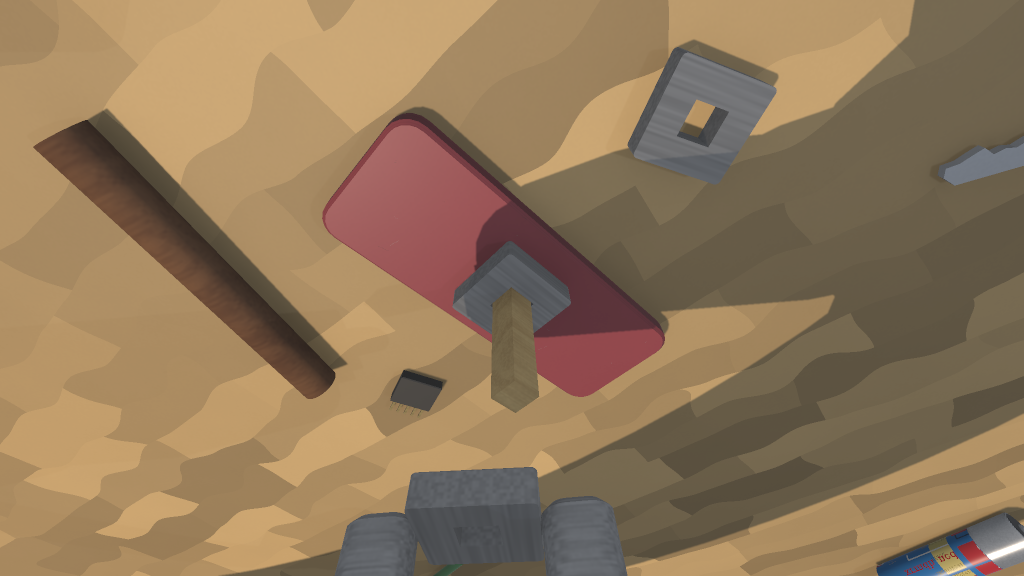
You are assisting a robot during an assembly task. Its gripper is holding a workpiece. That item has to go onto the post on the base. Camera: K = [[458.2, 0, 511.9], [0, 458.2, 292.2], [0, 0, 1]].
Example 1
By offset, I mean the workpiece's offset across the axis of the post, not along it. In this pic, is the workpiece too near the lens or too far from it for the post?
Too far

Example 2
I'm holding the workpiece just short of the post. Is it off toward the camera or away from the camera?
It's off away from the camera.

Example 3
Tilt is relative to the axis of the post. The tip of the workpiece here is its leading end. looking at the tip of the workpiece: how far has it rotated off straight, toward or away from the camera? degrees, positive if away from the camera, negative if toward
-2°

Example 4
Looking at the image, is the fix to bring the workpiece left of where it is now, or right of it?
The fix is to bring it right.

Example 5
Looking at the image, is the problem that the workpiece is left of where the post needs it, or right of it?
It's left of it.
